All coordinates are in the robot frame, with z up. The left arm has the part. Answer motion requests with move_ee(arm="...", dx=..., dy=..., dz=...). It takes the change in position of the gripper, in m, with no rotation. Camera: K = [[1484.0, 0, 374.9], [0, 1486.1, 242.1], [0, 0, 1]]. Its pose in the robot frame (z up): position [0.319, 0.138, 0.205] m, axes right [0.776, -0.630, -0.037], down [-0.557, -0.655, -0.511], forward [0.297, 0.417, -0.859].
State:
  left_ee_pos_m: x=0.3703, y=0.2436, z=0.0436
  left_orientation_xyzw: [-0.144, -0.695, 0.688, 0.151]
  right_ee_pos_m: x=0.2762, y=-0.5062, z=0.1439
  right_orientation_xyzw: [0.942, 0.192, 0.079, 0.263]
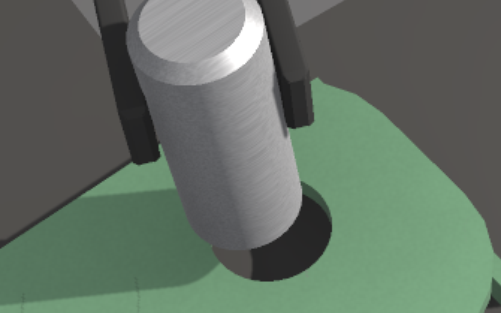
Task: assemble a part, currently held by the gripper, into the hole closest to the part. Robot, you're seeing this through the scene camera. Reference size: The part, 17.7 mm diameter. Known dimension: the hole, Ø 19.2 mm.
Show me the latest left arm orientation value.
[-0.144, -0.695, 0.688, 0.151]
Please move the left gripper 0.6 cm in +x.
move_ee(arm="left", dx=0.0060, dy=0.0000, dz=0.0000)
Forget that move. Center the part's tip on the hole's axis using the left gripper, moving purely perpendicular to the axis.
move_ee(arm="left", dx=0.0025, dy=-0.0019, dz=0.0000)
